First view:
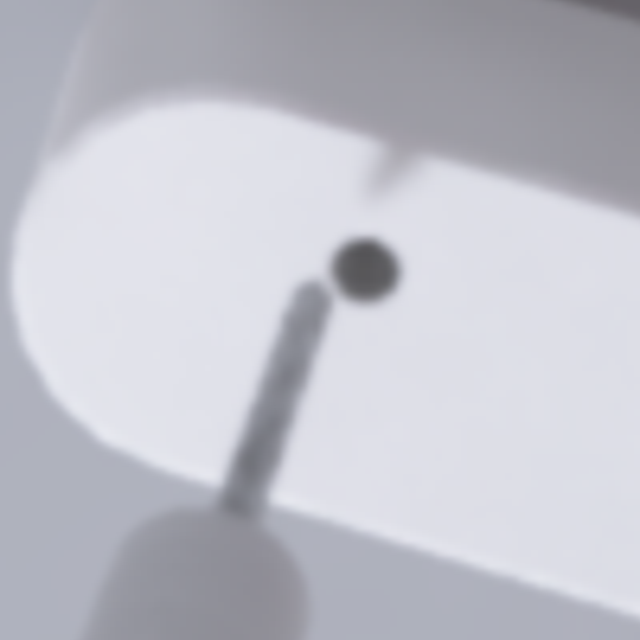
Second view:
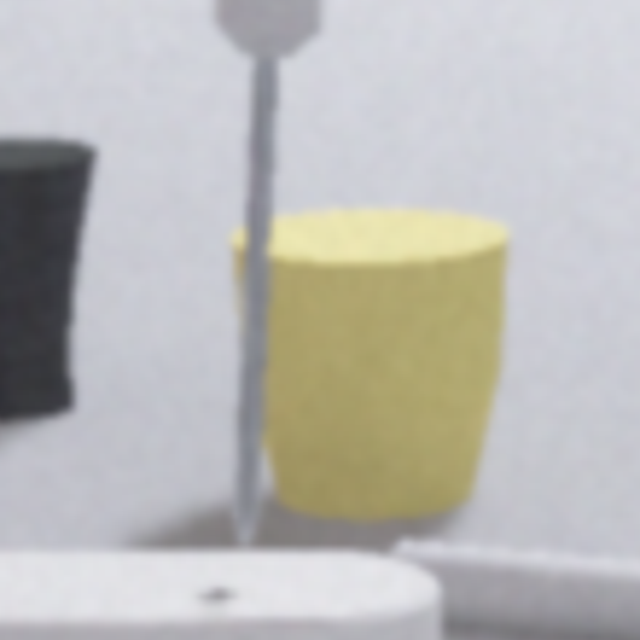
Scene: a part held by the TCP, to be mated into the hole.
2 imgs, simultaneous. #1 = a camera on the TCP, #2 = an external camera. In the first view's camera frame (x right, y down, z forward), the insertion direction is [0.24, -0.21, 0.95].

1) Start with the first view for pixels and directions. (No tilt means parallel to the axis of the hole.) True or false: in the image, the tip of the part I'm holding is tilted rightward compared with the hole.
True
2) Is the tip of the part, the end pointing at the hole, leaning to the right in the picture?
Yes
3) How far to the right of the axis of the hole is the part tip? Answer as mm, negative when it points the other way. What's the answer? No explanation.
-2
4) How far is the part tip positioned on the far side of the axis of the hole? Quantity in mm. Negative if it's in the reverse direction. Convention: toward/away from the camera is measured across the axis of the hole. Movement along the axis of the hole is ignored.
0
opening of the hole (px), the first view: (366, 270)
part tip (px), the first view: (319, 280)
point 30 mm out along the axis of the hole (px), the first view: (345, 512)
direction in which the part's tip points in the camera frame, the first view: [0.31, -0.21, 0.93]
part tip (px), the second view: (244, 550)
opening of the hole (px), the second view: (216, 595)
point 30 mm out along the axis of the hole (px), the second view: (203, 186)
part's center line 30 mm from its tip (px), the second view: (262, 139)
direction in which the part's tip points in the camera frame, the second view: [-0.06, 0.96, 0.27]
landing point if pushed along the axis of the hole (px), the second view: (245, 595)
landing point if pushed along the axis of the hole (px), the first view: (321, 257)
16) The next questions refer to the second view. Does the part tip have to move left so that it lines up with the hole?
yes
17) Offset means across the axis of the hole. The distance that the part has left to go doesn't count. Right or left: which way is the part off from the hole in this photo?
It's off to the right.
